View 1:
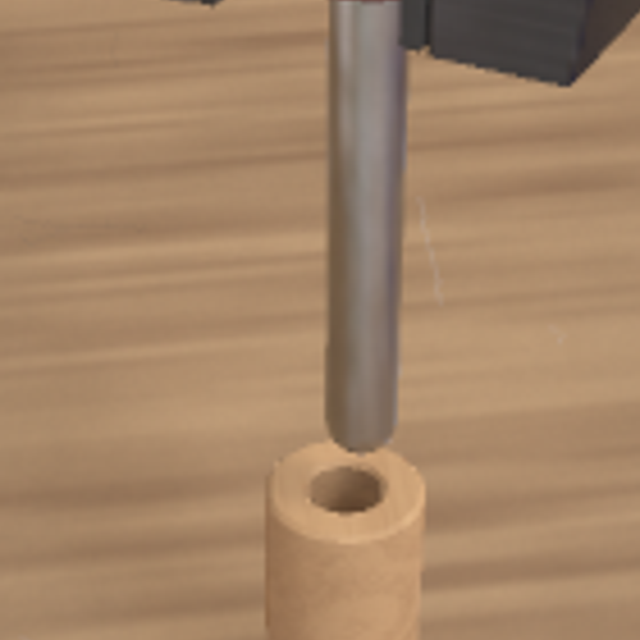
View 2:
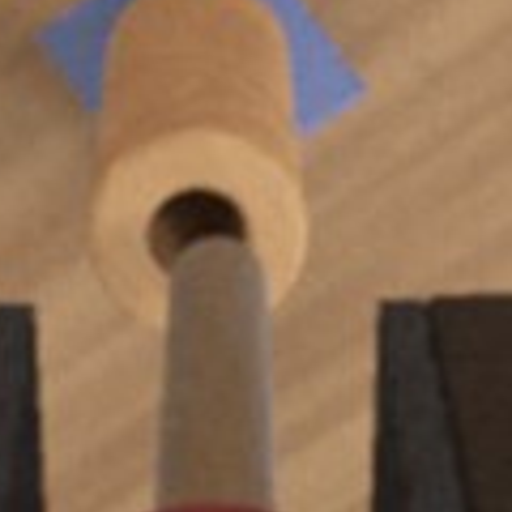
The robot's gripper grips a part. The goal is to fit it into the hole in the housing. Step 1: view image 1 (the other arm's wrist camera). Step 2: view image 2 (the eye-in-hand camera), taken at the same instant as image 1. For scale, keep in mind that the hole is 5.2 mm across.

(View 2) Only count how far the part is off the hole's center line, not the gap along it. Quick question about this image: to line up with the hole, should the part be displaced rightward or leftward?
It should be displaced leftward.

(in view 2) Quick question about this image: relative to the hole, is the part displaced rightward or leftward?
It's displaced rightward.

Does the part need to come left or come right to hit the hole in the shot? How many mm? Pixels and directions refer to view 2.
Left, 1 mm
